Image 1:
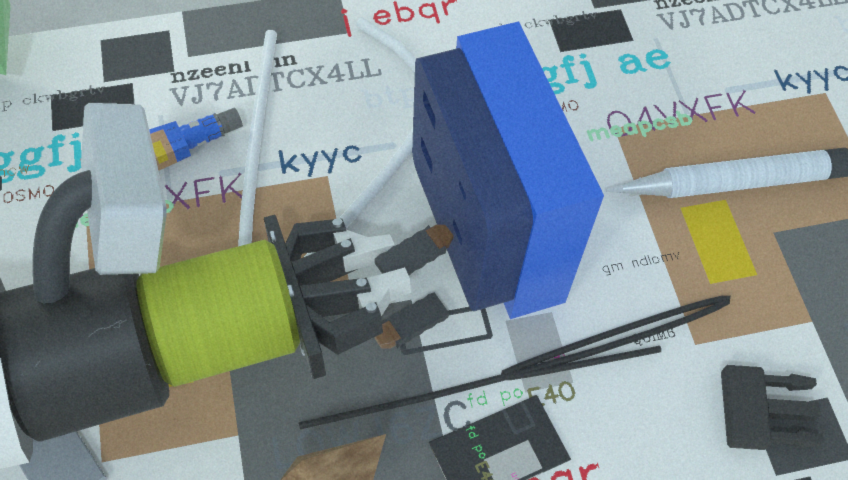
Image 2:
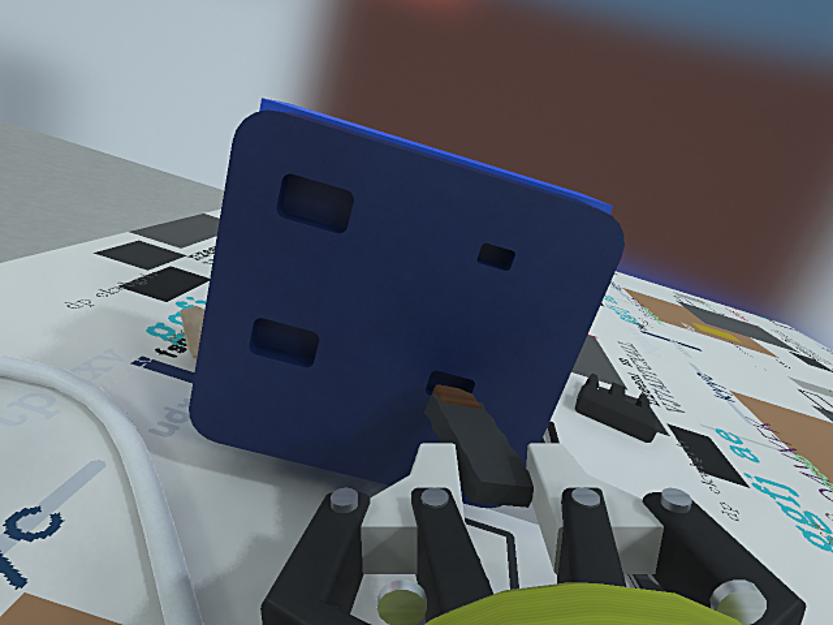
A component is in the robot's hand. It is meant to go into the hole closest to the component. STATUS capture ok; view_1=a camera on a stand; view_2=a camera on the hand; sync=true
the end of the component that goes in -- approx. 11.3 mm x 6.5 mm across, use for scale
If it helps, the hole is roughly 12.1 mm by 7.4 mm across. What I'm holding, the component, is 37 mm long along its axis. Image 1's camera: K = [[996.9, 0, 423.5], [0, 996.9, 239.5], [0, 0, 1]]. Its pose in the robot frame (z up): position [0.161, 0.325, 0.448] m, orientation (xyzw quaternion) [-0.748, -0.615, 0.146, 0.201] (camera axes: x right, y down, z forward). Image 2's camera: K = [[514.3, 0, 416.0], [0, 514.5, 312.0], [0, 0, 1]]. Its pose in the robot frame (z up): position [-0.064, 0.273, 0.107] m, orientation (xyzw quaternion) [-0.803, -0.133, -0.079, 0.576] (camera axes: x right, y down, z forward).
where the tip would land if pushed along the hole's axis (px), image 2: (444, 386)
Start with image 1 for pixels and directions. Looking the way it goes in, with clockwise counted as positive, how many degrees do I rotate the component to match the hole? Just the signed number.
-4
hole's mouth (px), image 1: (457, 232)
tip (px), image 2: (445, 393)
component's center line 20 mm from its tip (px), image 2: (474, 441)
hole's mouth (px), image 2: (450, 387)
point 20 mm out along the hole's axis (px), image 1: (416, 243)
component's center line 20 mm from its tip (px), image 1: (413, 253)
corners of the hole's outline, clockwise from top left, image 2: (432, 369), (476, 381), (467, 405), (424, 393)
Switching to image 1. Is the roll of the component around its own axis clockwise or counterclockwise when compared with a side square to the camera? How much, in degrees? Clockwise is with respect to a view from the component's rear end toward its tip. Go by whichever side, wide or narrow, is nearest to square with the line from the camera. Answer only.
19° counterclockwise
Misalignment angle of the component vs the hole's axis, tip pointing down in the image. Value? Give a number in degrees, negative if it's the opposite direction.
-15
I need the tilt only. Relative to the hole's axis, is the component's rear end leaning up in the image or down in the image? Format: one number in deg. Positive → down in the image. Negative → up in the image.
15
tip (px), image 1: (449, 231)
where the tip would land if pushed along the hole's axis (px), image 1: (456, 229)
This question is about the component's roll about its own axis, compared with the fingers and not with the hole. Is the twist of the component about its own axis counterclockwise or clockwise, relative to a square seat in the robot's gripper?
clockwise
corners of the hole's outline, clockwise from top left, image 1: (453, 217), (462, 239), (461, 247), (452, 225)
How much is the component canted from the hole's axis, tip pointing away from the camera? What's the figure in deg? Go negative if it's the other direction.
8
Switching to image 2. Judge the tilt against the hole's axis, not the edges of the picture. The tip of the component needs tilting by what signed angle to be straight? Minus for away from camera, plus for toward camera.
-7°
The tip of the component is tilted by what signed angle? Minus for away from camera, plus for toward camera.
+7°
